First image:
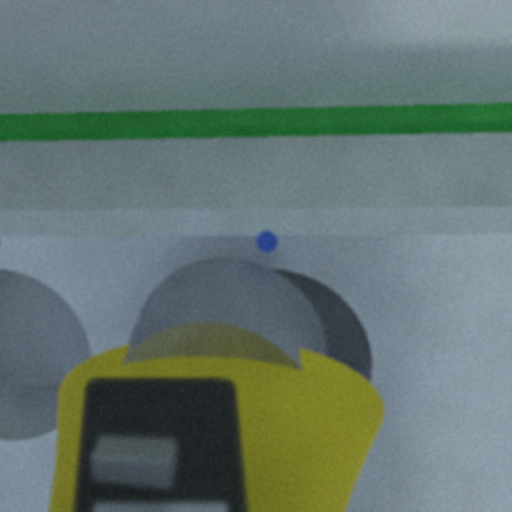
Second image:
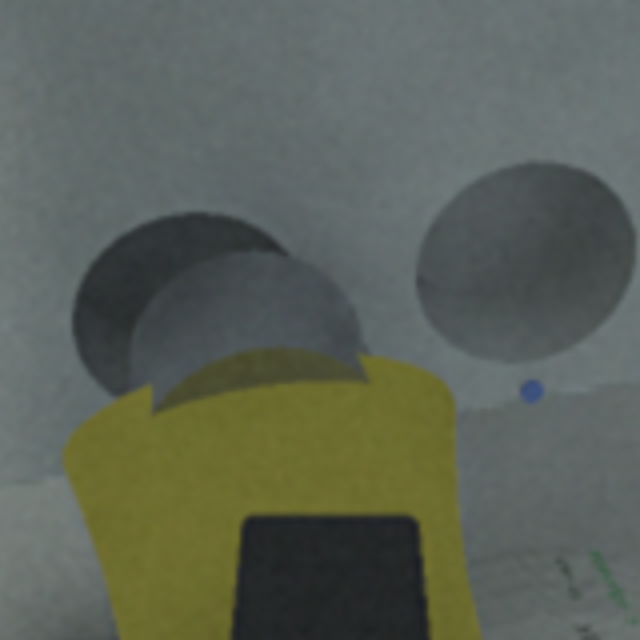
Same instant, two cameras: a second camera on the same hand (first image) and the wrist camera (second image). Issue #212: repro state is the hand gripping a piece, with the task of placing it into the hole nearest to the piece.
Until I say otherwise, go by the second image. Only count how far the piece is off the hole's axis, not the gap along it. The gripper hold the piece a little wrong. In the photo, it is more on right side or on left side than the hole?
Right side
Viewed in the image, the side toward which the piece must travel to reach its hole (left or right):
Left
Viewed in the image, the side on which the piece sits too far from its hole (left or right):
Right
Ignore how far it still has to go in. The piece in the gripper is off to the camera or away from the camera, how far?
Away from the camera, 2.6 mm.
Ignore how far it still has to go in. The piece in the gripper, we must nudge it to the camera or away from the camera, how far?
To the camera, 2.6 mm.
